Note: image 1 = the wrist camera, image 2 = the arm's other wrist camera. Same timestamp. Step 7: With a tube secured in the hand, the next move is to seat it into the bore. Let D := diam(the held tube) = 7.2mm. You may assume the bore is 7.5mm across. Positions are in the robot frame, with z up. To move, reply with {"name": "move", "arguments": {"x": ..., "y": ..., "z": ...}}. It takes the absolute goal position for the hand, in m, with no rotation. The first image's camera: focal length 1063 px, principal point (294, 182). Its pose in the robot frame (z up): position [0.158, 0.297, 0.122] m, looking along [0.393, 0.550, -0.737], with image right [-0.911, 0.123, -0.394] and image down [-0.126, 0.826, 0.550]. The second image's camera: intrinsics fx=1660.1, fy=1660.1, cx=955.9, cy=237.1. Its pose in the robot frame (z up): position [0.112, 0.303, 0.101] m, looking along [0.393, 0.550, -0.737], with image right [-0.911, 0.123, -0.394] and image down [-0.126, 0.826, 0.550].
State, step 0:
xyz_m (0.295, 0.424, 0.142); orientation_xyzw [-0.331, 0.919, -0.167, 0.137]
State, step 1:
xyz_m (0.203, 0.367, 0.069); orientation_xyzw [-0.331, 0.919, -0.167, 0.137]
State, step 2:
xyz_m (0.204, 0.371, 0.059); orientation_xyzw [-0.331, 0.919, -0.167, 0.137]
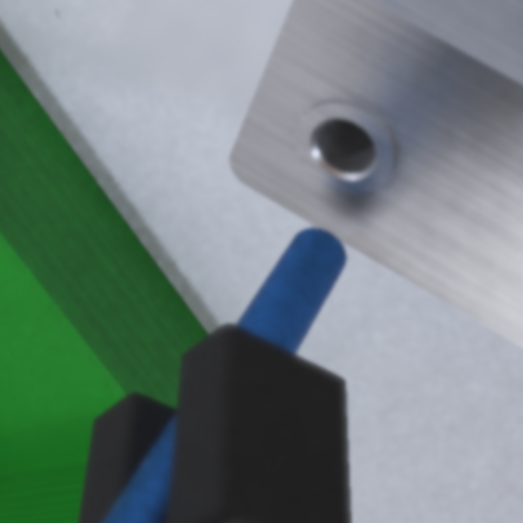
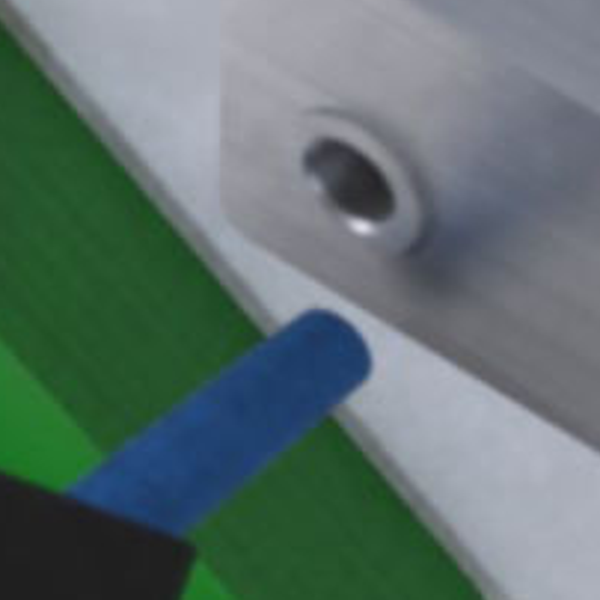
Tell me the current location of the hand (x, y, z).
(0.204, 0.371, 0.059)
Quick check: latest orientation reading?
[-0.331, 0.919, -0.167, 0.137]
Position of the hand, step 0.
(0.295, 0.424, 0.142)
